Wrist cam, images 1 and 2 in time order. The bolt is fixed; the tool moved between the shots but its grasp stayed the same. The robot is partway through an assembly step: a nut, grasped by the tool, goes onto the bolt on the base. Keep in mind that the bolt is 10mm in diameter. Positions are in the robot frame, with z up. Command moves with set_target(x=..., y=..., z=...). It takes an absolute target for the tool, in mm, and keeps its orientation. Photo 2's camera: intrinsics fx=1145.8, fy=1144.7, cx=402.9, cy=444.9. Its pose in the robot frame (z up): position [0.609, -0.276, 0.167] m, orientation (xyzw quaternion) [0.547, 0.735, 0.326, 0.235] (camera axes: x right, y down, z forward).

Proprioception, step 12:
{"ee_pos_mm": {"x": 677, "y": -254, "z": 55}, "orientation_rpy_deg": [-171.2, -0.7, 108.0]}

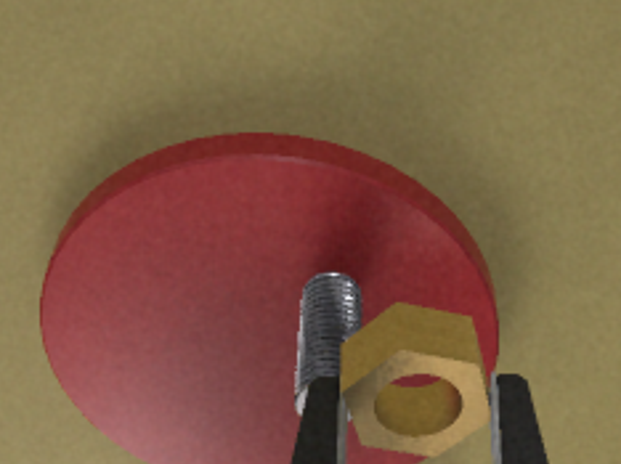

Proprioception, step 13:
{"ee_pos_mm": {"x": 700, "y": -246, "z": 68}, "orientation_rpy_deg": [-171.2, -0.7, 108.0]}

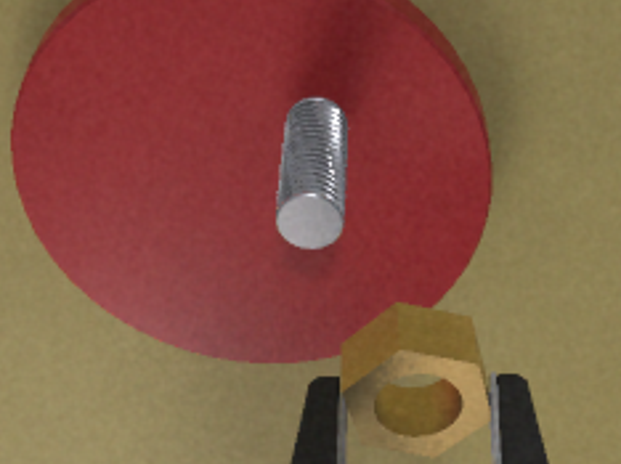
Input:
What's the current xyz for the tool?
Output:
{"x": 700, "y": -246, "z": 68}

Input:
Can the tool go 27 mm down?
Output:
set_target(x=700, y=-246, z=41)

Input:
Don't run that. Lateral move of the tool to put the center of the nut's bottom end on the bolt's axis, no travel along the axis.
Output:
set_target(x=707, y=-259, z=68)
